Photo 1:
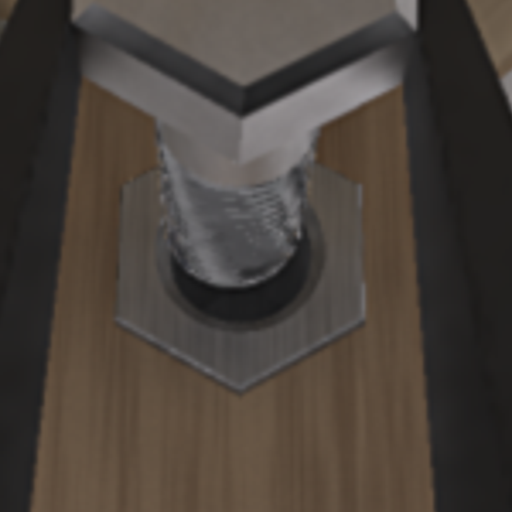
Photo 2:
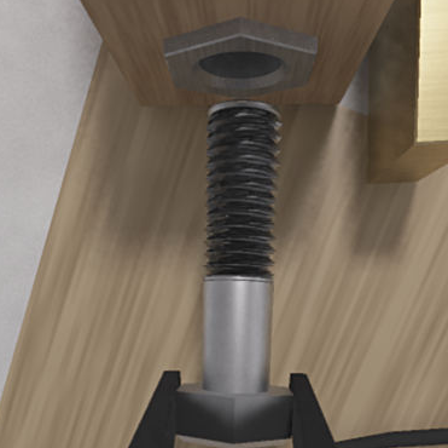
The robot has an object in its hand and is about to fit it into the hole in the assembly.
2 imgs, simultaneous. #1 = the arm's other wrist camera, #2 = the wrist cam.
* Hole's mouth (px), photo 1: [240, 249]
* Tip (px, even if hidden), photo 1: [232, 222]
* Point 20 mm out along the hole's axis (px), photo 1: [237, 197]
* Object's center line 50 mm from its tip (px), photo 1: [239, 83]
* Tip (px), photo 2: [244, 113]
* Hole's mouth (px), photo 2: [240, 72]
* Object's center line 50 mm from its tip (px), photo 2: [237, 308]
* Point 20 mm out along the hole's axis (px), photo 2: [240, 156]
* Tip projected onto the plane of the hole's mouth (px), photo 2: [244, 72]
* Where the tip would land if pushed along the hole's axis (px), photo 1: [233, 245]

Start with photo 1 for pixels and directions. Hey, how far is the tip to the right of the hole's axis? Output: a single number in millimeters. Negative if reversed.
-1

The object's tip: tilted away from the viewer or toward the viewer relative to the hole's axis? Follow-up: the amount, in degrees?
Away, 4°

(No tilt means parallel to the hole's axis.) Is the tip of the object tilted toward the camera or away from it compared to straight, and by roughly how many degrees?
Away from the camera, 4°

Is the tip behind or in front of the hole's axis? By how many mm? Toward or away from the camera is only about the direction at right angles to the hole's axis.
Behind, 1 mm

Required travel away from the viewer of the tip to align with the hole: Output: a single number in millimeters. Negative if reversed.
-1

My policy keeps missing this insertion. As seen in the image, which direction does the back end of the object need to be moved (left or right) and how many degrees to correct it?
Left, 2 degrees

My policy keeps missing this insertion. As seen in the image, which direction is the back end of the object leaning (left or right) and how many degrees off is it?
Right, 2 degrees
